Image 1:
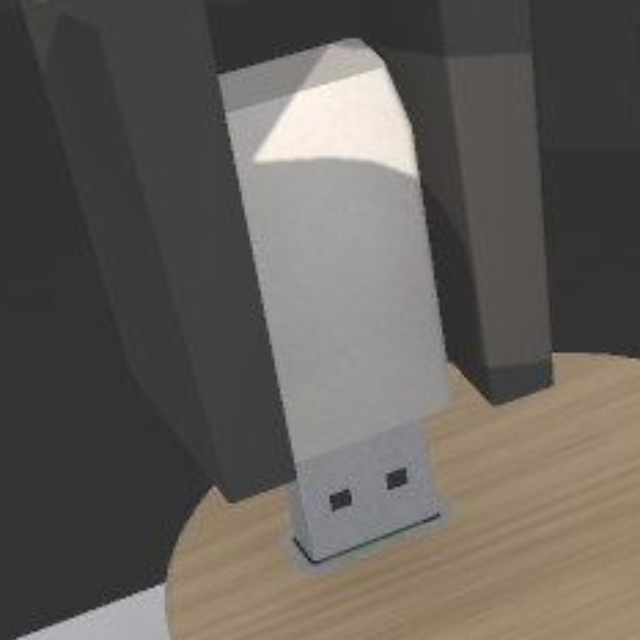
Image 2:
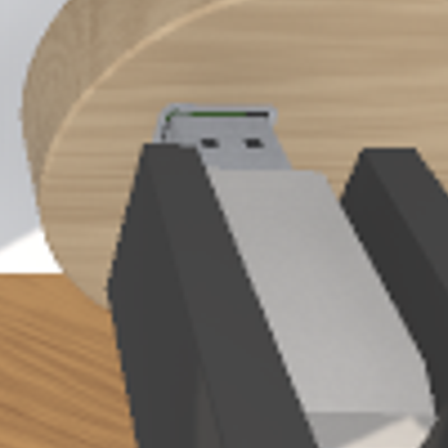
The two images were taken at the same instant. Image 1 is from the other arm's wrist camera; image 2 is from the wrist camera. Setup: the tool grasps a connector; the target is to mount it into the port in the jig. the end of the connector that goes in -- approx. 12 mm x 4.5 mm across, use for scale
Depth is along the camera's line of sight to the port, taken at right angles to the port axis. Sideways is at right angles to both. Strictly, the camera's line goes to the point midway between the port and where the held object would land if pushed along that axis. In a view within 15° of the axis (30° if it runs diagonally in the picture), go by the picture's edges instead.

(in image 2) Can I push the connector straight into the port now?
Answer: Yes. It's lined up and straight, so push it straight in.
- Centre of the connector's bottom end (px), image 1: (367, 526)
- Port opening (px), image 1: (367, 527)
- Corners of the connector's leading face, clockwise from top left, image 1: (294, 537), (418, 490), (439, 515), (314, 563)
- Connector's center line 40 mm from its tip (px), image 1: (297, 141)
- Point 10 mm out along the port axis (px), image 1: (351, 438)
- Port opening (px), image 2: (214, 127)
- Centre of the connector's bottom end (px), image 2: (214, 129)
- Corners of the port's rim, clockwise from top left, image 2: (168, 110), (270, 112), (259, 144), (159, 142)
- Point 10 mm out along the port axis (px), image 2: (236, 179)
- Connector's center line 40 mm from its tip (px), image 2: (323, 382)
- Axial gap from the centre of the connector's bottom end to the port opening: 0.2 mm
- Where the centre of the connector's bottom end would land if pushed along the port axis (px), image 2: (214, 128)
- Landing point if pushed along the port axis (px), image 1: (367, 527)
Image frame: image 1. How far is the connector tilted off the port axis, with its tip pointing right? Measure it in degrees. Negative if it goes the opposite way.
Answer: 0
